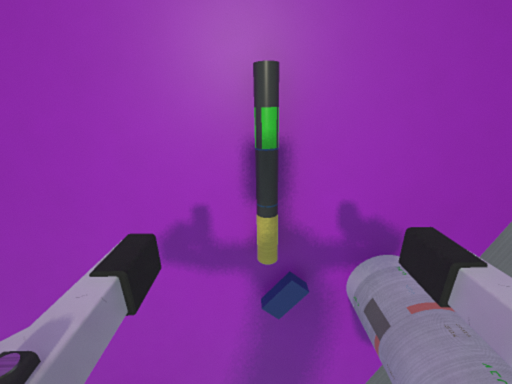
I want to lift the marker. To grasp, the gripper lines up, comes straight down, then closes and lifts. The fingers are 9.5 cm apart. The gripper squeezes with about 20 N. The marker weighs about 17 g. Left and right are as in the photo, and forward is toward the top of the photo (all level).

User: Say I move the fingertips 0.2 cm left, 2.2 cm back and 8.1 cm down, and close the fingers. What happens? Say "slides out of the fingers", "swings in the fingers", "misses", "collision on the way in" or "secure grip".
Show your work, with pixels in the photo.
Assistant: Open fingertips: (201, 213) and (327, 210)
Their height above the table: 0.8 cm
Way in: clear.
The fingers overlap it by 0.8 cm from their tips.
Width at the pads: 1.5 cm
Once gripped, the pads press on it about 5° from head-on.
Weight: about 17 g
Center of mass: (266, 175), 2.9 cm horizontally from the middle of where it's gripped
The pads can hold that.
Answer: secure grip
